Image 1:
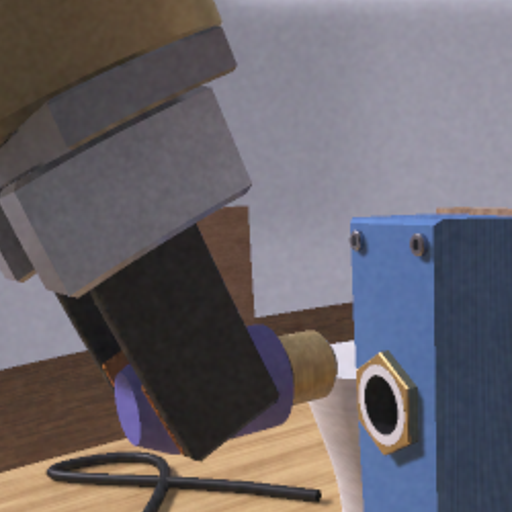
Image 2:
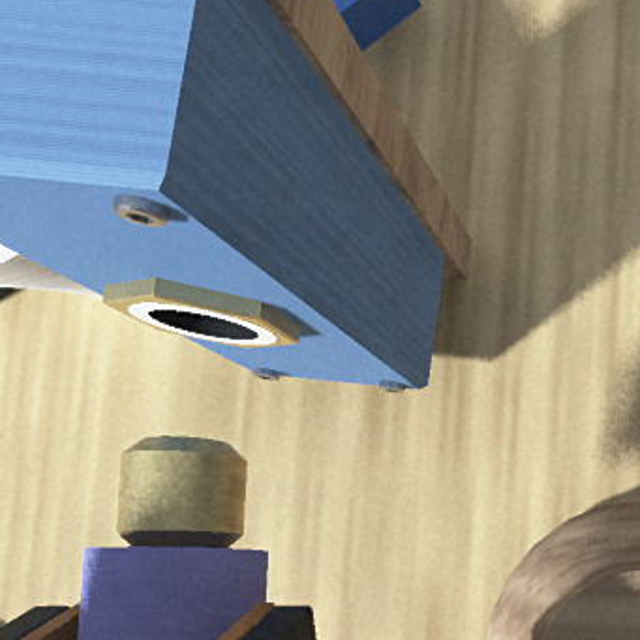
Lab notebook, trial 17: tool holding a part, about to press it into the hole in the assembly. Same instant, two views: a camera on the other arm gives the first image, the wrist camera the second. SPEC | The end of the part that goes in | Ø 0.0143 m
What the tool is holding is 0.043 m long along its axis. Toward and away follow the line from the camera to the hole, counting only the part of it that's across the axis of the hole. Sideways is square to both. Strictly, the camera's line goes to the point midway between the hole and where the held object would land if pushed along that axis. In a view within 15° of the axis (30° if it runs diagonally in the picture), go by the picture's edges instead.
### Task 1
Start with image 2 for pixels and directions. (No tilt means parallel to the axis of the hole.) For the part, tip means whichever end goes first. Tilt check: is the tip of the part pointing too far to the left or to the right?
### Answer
left
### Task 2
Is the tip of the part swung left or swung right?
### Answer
It's swung left.
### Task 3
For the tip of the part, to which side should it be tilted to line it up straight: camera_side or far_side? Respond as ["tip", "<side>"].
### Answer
["tip", "camera_side"]
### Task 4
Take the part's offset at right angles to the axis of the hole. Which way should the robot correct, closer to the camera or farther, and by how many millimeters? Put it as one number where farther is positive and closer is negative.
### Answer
+18 mm
